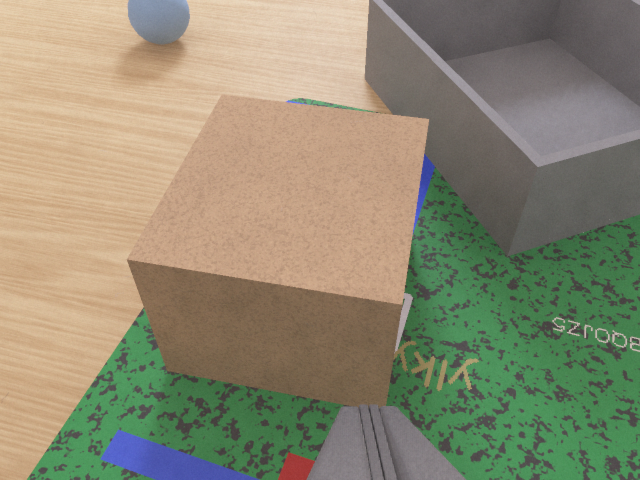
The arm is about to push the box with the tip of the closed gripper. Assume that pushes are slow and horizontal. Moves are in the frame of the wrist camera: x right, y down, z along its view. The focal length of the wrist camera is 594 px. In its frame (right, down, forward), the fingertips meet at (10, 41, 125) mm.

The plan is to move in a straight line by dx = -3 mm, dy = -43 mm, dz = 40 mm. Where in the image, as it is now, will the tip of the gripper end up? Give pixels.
(344, 232)

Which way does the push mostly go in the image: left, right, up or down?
up

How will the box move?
It slides, and turns counterclockwise by about 20° (seen from above).

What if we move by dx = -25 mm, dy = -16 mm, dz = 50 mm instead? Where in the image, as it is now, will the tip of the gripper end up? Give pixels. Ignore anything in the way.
(268, 323)

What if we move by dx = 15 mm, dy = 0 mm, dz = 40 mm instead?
(410, 386)

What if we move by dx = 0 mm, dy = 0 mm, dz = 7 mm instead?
(365, 422)

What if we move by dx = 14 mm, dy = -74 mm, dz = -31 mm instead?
(468, 31)
